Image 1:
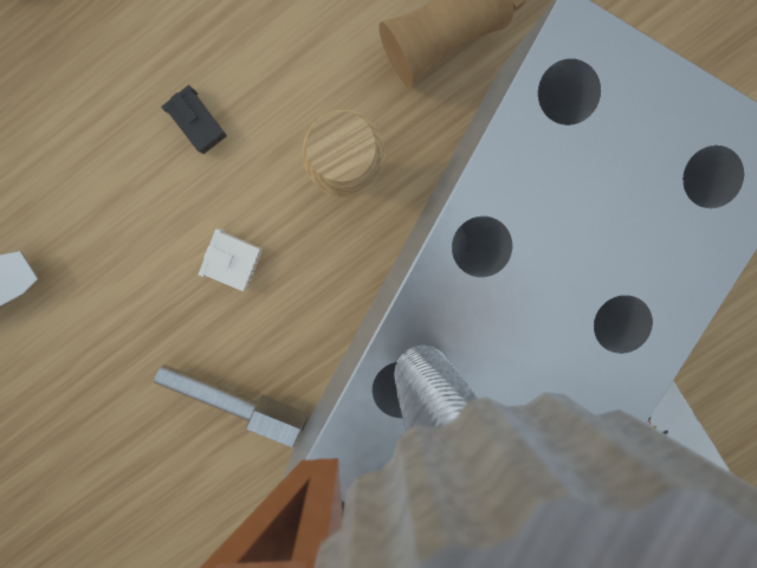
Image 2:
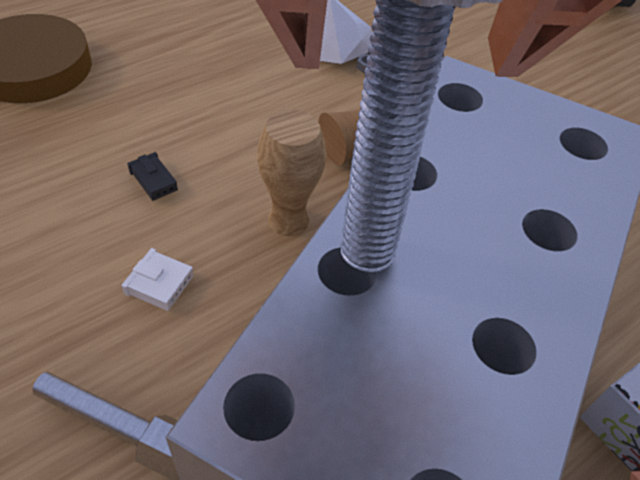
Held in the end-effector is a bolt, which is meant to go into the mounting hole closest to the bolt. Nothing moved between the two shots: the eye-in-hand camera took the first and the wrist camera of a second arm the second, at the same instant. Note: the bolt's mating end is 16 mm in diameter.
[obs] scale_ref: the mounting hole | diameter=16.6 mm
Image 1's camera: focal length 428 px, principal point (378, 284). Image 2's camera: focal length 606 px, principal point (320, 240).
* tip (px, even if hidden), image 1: (422, 372)
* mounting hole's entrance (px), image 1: (401, 390)
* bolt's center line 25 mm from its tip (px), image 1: (435, 401)
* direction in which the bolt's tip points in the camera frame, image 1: [-0.01, -0.05, 1.00]
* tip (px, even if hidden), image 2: (367, 251)
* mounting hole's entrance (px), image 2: (347, 270)
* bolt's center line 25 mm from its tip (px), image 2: (380, 185)
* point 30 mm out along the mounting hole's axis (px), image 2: (360, 196)
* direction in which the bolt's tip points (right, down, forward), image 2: [-0.07, 0.68, 0.73]
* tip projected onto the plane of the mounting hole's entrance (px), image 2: (367, 255)
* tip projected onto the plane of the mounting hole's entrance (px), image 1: (421, 370)
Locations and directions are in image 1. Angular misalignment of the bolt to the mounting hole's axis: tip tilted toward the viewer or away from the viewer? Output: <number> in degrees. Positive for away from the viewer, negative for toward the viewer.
+4
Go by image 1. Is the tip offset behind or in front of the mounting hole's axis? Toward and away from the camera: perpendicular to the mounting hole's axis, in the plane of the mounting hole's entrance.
in front
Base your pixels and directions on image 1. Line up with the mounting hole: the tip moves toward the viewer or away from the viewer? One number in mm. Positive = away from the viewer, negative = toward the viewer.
+4
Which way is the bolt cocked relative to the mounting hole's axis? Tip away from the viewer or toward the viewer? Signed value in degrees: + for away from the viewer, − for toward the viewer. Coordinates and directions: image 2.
-4
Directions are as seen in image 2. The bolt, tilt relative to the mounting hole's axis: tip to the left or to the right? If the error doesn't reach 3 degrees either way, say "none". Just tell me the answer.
none
